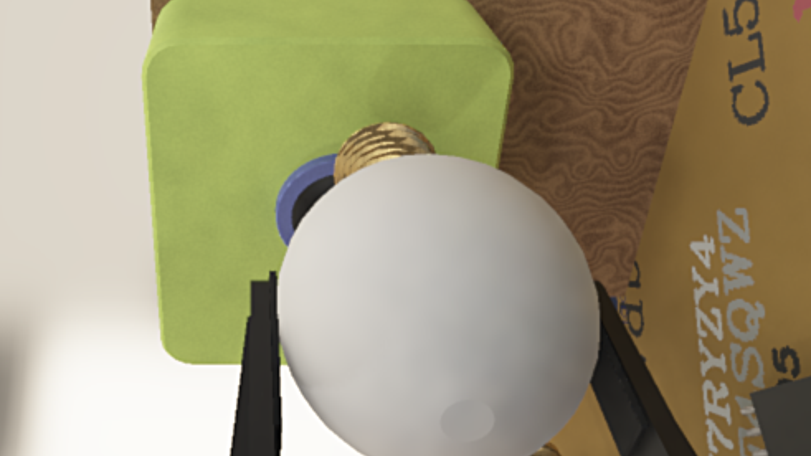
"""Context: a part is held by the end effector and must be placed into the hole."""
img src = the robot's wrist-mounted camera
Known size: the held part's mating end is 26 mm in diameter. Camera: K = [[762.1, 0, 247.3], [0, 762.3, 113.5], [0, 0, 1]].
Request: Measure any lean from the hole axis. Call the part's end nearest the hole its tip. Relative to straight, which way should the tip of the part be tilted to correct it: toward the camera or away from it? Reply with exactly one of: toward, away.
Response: toward
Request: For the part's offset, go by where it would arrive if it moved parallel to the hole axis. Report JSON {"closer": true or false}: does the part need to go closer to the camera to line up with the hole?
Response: {"closer": false}
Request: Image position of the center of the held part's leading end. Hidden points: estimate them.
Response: [384, 167]
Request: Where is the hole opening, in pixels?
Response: [341, 216]
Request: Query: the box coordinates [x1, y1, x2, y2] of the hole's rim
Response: [291, 174, 391, 256]
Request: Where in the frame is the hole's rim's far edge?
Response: [351, 255]
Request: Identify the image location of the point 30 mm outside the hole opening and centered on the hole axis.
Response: [354, 290]
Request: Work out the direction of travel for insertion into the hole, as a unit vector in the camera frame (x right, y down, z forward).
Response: [0.01, -0.45, 0.89]
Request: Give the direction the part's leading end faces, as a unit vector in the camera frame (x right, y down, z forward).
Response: [0.03, -0.36, 0.93]
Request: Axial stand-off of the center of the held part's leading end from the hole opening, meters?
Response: 0.0071 m
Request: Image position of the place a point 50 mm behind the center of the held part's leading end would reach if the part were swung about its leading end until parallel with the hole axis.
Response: [424, 303]
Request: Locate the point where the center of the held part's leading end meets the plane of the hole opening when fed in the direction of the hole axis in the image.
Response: [380, 153]
